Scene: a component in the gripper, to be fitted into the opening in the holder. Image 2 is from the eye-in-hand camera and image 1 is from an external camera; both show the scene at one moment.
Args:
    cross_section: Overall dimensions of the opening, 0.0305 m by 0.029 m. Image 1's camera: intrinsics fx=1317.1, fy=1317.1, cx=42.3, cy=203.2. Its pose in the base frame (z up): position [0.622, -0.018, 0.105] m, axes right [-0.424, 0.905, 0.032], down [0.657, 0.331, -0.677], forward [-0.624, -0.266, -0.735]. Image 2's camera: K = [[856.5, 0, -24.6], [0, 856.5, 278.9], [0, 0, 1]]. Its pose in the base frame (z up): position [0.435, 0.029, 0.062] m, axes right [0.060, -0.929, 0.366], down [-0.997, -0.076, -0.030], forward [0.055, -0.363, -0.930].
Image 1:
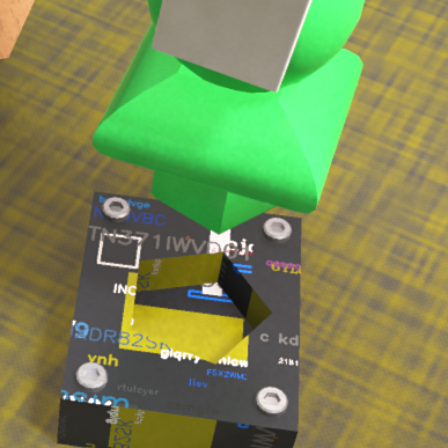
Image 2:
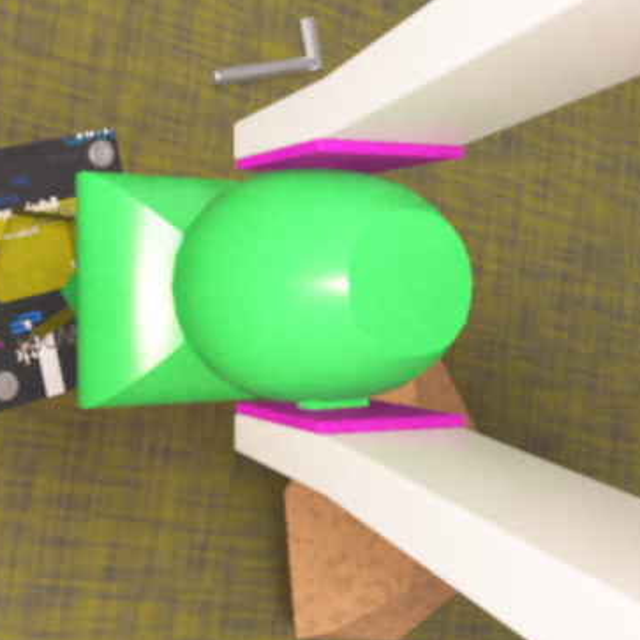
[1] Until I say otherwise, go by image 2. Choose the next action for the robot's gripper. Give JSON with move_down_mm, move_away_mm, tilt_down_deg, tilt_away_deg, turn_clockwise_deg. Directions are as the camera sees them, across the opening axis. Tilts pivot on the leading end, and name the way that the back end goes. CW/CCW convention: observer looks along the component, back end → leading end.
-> {"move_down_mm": -5.7, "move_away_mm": -0.9, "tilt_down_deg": 0, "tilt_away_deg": 0, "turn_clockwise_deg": -13}

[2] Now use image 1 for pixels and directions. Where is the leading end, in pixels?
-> (216, 185)

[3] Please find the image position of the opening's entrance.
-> (196, 302)

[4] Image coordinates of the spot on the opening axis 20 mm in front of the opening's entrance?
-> (208, 240)

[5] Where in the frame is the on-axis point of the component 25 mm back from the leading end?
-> (233, 91)

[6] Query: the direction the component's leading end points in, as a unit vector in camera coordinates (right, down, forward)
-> [-0.03, 0.68, 0.74]

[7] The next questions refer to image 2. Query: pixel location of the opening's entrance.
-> (46, 269)

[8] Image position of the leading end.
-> (120, 291)

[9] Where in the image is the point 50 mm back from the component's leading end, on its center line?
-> (307, 286)

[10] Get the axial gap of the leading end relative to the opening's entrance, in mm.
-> 30 mm

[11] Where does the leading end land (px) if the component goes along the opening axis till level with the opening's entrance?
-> (51, 293)

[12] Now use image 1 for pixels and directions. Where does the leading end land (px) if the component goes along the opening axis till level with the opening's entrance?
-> (198, 282)
